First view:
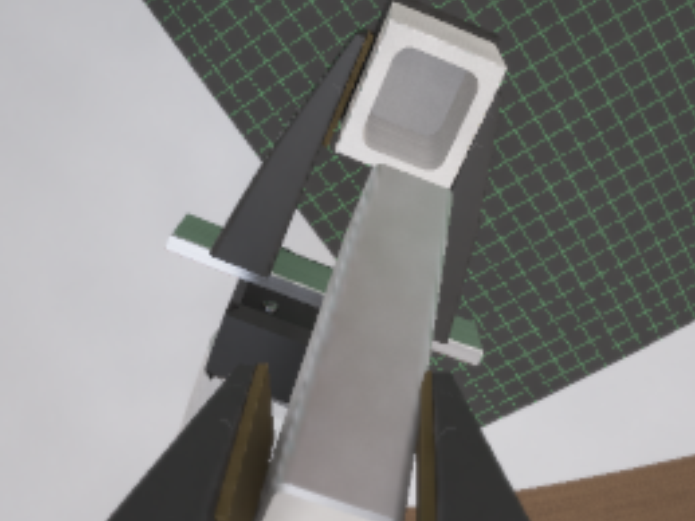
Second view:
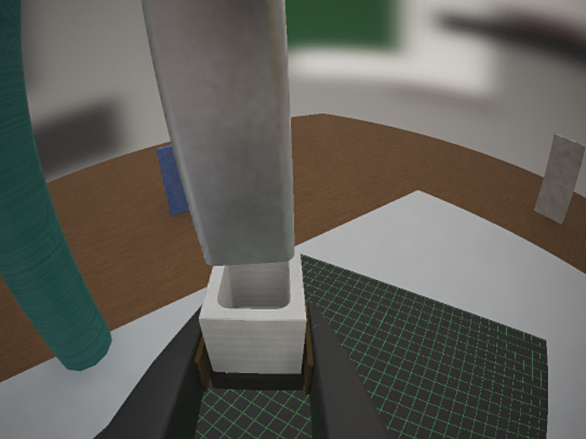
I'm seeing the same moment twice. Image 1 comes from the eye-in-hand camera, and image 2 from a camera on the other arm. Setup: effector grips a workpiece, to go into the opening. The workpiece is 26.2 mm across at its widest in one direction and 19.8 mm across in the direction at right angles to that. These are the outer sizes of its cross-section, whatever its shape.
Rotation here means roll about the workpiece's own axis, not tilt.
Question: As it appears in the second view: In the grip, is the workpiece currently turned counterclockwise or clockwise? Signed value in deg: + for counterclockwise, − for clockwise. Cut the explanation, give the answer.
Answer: -19
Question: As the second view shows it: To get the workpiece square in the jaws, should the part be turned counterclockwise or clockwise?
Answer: Counterclockwise
